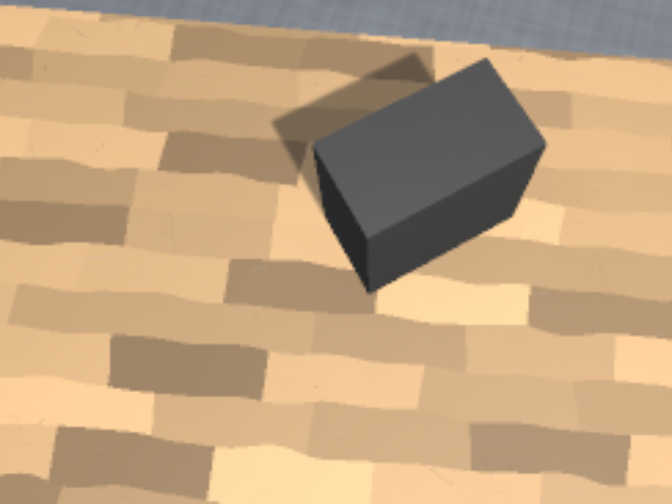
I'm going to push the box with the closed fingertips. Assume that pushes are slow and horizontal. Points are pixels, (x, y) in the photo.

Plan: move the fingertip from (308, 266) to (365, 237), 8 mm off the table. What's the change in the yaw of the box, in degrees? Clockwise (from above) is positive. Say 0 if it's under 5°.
0
